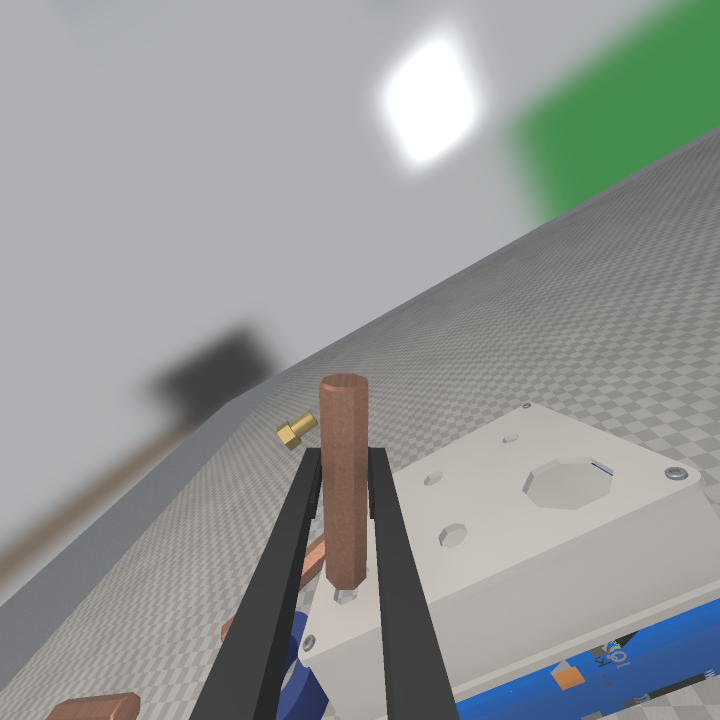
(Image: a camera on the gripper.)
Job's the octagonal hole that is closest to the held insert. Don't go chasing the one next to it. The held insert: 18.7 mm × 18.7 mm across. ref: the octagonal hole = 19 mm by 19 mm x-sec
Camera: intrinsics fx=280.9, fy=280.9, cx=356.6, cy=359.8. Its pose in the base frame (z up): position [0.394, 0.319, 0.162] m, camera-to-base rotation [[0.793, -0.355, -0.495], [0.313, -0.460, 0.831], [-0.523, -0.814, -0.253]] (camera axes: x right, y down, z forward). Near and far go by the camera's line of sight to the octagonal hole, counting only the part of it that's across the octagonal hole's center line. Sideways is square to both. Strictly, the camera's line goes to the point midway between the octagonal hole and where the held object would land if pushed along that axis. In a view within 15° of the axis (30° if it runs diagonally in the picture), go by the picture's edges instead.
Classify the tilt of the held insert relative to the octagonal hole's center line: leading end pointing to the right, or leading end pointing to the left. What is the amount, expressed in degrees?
21 degrees left

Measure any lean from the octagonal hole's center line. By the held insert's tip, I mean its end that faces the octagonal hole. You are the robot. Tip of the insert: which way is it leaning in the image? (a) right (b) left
b

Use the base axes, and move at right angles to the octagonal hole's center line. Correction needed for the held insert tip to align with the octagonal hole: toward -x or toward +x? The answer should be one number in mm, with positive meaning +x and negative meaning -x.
-1

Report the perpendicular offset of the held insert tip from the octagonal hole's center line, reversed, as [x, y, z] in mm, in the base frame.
[-0.7, -0.5, 0.0]

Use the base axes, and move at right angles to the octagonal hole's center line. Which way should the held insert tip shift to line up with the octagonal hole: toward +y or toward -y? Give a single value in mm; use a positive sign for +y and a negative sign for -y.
0

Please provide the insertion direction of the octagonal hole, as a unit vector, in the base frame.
[0.10, -0.24, -0.97]

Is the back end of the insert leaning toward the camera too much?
Yes

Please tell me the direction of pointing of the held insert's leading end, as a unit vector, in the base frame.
[-0.47, -0.23, -0.85]

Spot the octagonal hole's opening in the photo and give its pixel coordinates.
[351, 583]

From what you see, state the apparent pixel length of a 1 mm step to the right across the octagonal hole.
2.4

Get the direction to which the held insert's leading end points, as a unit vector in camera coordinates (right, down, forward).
[0.00, 0.97, 0.25]

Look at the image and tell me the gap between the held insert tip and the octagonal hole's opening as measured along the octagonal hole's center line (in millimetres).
6

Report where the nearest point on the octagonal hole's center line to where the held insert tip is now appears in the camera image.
[345, 572]

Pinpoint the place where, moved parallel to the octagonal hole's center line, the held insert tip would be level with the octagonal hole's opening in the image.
[353, 582]

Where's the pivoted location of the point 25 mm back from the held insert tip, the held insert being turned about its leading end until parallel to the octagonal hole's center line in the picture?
[319, 525]
